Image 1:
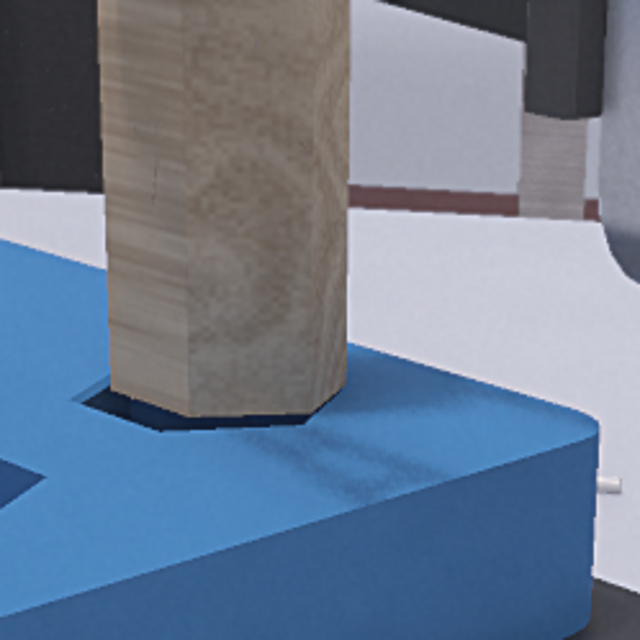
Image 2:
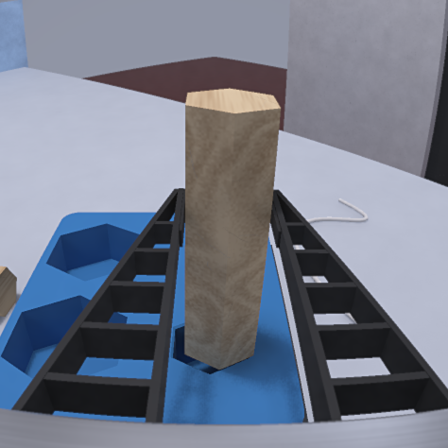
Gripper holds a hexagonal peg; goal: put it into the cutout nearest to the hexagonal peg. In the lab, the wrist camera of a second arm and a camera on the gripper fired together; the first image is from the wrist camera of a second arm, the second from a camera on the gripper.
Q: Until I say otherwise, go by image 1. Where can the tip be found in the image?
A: (231, 386)
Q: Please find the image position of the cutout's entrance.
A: (210, 394)
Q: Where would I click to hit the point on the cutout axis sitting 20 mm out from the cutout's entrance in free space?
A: (206, 265)
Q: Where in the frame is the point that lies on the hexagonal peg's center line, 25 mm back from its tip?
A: (229, 225)
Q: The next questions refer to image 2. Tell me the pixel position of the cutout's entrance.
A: (210, 342)
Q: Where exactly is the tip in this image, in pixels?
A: (219, 341)
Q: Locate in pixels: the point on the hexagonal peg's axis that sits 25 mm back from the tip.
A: (221, 299)
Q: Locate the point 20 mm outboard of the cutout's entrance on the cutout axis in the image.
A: (210, 309)
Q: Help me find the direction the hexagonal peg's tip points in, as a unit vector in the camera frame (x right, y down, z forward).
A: [-0.01, 0.87, 0.50]
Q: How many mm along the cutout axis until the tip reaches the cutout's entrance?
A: 0 mm
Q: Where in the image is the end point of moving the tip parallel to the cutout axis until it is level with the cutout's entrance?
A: (219, 342)
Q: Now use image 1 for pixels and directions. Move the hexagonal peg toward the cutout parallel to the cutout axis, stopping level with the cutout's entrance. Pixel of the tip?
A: (231, 389)
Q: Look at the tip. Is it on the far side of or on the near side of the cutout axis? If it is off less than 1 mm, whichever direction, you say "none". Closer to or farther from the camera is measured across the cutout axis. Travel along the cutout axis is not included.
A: far side
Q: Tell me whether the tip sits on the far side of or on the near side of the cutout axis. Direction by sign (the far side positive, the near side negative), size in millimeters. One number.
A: 3
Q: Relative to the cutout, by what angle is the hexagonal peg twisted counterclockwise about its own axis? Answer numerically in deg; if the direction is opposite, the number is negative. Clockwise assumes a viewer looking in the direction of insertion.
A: 0
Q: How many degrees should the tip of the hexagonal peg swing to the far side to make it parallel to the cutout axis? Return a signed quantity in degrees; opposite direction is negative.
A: 1
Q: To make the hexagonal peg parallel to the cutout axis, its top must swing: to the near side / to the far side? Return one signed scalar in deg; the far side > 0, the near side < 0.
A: -1
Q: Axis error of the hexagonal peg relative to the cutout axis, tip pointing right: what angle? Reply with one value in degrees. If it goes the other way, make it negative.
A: -1
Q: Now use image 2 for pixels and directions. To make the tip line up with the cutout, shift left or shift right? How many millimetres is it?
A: 4 mm left
